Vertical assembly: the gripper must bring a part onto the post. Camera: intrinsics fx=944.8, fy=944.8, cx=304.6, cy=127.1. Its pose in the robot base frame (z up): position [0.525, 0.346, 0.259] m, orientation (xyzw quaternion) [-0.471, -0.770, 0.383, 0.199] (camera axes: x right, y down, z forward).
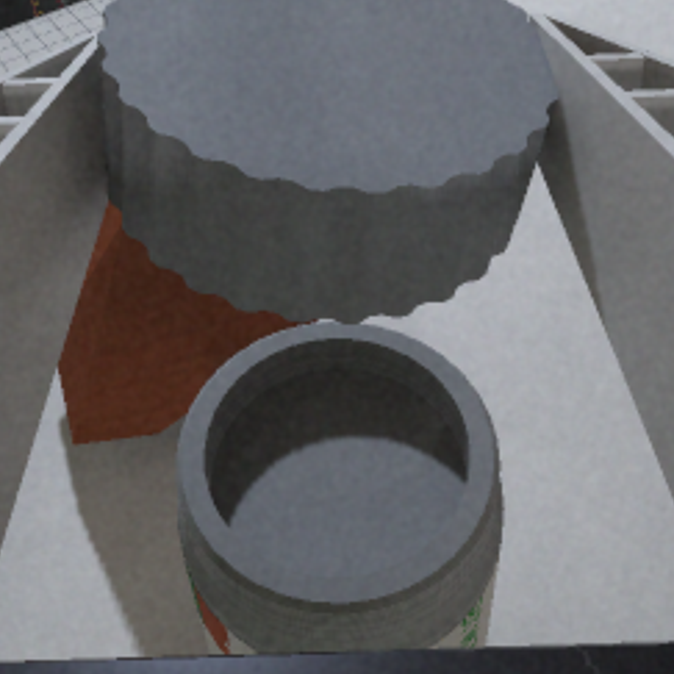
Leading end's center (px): [314, 161]
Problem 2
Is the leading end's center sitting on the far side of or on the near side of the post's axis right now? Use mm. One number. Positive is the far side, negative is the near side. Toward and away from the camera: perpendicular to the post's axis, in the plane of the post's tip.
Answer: 16
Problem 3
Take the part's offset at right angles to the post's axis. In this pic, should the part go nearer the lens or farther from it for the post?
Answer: Nearer
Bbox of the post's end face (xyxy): [181, 322, 493, 602]
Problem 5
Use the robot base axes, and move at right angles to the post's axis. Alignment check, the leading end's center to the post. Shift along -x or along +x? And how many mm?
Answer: +x, 13 mm
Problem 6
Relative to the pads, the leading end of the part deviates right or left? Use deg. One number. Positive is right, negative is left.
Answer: -8
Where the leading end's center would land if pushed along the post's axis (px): [327, 367]
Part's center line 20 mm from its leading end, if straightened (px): [306, 48]
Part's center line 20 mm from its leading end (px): [329, 48]
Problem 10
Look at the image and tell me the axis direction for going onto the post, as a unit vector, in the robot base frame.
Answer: [0.00, 0.00, -1.00]
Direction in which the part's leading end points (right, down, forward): [-0.10, 0.78, 0.62]
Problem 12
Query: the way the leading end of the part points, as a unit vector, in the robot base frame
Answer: [0.08, -0.13, -0.99]
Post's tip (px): [336, 444]
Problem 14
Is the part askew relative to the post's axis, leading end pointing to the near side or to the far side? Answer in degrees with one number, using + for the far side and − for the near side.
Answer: 0
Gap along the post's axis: 49 mm
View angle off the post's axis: 32 degrees
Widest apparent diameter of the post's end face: 312 px
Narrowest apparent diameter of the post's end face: 278 px
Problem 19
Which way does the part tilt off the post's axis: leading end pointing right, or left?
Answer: Left
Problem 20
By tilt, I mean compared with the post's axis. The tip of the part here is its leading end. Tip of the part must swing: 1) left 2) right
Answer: 2
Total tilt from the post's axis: 9 degrees
